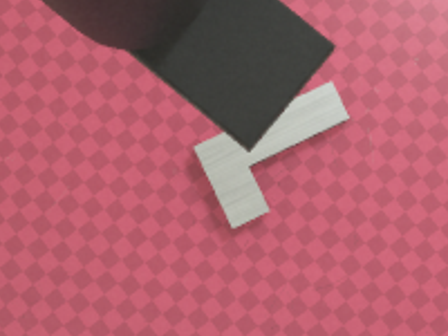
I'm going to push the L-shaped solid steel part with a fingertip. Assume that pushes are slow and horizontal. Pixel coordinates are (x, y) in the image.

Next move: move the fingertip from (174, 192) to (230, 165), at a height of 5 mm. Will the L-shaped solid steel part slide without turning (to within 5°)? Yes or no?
Yes
